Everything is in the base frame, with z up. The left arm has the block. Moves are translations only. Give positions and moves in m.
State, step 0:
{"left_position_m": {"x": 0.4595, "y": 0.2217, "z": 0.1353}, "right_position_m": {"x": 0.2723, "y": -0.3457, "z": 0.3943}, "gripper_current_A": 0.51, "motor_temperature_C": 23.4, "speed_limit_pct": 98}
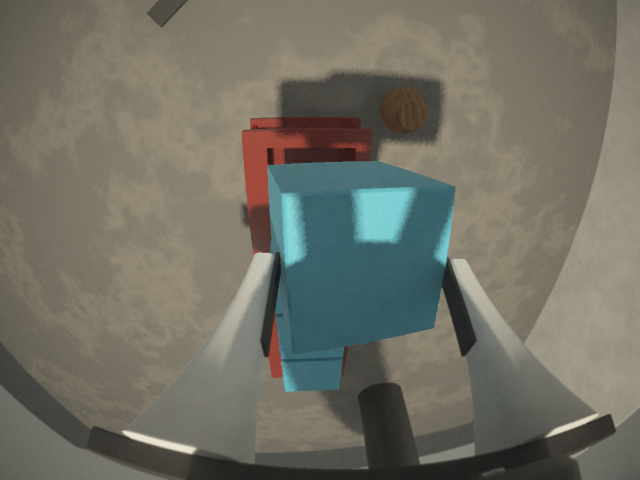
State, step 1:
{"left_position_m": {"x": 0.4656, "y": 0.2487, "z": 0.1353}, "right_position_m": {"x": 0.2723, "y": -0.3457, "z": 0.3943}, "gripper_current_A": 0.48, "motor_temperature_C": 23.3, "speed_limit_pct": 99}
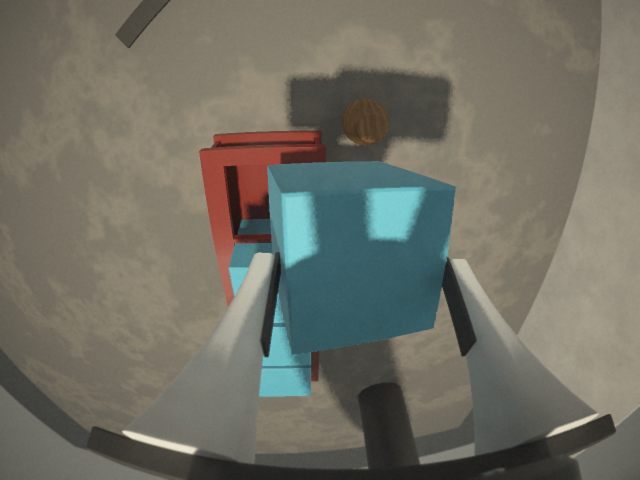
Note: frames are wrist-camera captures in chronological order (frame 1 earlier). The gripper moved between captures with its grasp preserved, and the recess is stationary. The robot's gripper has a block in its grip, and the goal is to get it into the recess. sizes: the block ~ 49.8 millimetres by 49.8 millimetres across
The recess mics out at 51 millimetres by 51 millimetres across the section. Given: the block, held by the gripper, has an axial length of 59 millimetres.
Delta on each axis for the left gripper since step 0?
{"x": 0.0061, "y": 0.0270, "z": 0.0000}
